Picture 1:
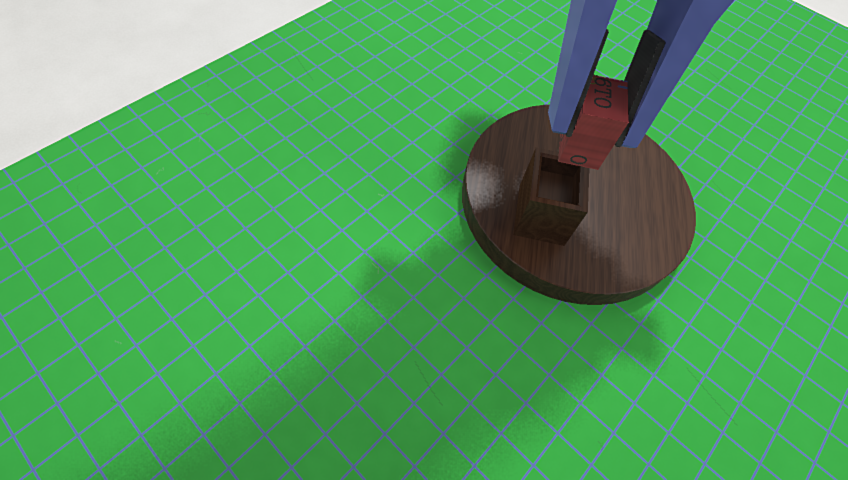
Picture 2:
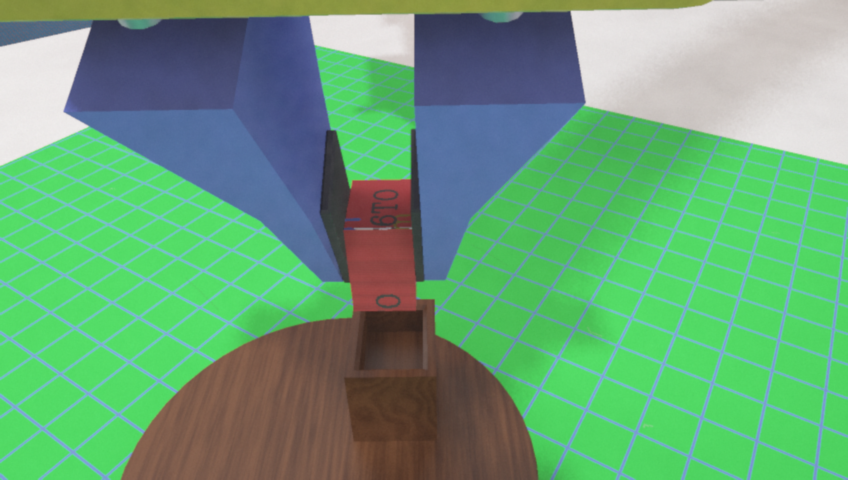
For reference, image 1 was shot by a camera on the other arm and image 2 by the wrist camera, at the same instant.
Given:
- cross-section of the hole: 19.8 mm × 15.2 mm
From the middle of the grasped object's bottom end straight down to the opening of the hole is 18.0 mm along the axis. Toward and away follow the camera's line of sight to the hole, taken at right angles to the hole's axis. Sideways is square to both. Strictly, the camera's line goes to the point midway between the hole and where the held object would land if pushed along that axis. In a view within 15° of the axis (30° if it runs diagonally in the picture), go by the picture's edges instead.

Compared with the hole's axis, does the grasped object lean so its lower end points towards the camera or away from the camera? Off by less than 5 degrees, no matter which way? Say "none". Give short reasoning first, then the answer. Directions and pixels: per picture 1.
If it were straight, the grasped object would be seen about 46° from end-on
It's seen about 46° from end-on
Its back end leans 46 - 46 = 0°
Answer: none
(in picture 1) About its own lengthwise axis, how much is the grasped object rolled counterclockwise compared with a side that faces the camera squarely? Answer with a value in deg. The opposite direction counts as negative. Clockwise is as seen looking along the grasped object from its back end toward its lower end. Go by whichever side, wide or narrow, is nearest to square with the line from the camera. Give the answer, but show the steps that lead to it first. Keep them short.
Across its lower end, its midline runs from (559, 141) to (598, 149)
Square to the camera, that would run from (560, 137) to (597, 154)
So it's rolled about 18° counterclockwise
Answer: 18
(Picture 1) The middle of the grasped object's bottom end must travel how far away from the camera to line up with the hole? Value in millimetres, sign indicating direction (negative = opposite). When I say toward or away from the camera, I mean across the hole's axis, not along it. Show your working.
Picture 1: lower end at (579, 145), hole at (560, 178)
Picture 2: lower end at (386, 283), hole at (392, 335)
Let g be the gap along the axis, d the offset away from picture 1's camera, and s the offset to the right in picture 1
s ≈ 0.1 mm
In picture 1 it looks 12.6 mm out along the axis: 0.67 g + 0.74 d = 12.6
In picture 2 it looks 12.0 mm out along the axis: 0.69 g - 0.67 d + 0.29 s = 12.0
Solving: g = 18.0 mm, d = 0.7 mm
Answer: -0.7
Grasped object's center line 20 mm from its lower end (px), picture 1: (602, 102)
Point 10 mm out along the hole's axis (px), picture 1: (570, 161)
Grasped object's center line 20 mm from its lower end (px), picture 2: (381, 211)
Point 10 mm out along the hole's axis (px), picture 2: (390, 306)
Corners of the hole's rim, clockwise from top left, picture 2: (365, 308), (423, 307), (422, 366), (358, 366)
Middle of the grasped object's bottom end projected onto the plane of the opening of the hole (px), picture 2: (391, 337)
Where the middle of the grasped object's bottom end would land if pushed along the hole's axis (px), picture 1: (561, 177)
